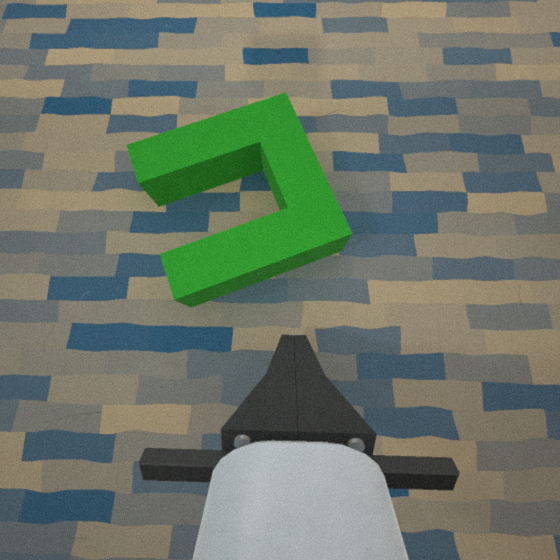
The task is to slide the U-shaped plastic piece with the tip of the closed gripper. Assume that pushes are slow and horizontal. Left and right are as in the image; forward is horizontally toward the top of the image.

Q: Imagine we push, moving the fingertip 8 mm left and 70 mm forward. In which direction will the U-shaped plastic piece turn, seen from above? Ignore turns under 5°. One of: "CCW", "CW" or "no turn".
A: CCW

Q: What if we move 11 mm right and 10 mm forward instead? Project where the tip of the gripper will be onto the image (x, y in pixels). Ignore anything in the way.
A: [313, 324]

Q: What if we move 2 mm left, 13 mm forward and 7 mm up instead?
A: [289, 316]
